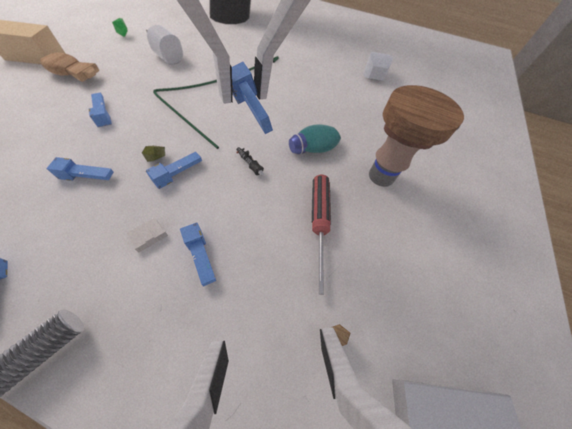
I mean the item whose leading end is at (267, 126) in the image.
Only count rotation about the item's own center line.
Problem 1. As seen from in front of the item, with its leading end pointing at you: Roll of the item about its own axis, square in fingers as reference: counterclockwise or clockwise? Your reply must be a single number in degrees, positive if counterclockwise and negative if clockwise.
21
